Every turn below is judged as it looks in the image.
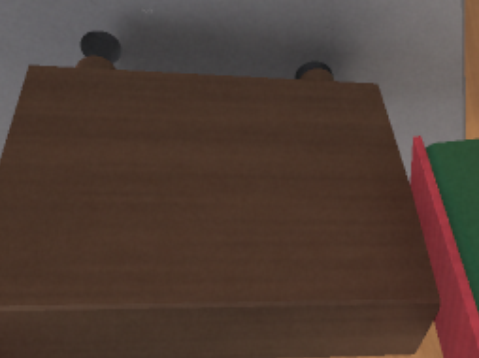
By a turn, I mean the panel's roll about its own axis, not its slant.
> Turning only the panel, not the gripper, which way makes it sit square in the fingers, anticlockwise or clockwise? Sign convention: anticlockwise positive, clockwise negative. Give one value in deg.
12.5
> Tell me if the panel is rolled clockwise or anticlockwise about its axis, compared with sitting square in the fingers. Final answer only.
clockwise
